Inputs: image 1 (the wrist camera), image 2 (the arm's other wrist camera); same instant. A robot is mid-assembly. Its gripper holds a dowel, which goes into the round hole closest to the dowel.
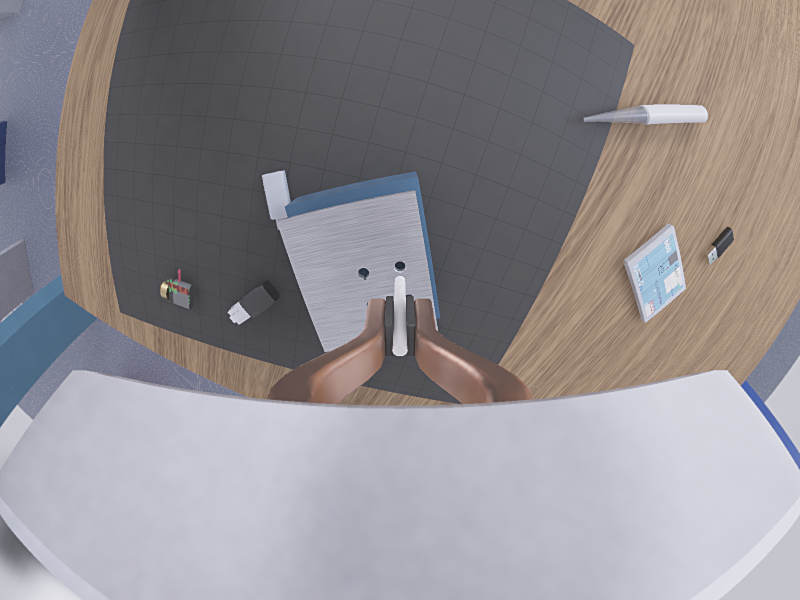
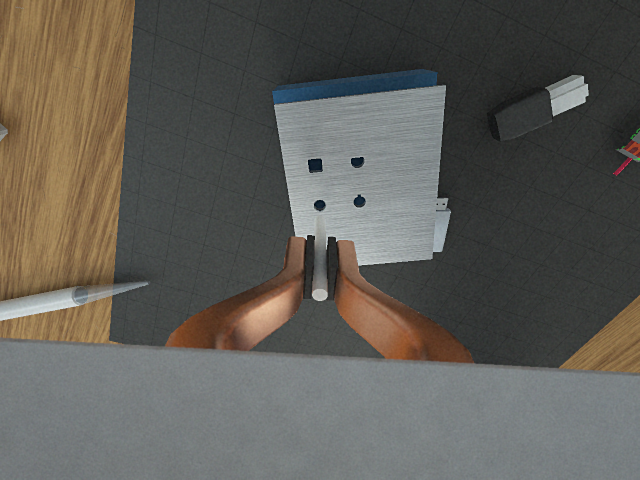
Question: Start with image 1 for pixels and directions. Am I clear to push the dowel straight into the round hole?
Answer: Yes. It's lined up and straight, so slide it straight in.

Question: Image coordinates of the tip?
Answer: (399, 280)

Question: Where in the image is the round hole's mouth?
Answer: (399, 266)

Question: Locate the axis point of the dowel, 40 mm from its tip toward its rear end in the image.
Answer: (399, 342)

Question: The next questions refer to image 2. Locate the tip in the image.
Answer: (319, 220)

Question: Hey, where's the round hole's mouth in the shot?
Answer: (319, 205)

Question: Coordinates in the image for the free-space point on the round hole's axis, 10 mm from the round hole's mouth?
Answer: (319, 216)

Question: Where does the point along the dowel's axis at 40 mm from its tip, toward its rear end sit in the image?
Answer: (319, 286)

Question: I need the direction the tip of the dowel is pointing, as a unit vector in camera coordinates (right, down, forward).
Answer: [0.00, -0.51, 0.86]

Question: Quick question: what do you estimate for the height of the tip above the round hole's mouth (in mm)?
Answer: 13 mm

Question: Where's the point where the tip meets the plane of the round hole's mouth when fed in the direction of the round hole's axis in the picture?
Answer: (319, 205)

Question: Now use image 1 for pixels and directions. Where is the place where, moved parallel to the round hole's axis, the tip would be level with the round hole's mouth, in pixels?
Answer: (399, 266)

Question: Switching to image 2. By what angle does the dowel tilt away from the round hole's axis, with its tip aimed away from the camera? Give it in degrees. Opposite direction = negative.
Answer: 0

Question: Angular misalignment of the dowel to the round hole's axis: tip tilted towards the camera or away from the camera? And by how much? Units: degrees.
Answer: 0°
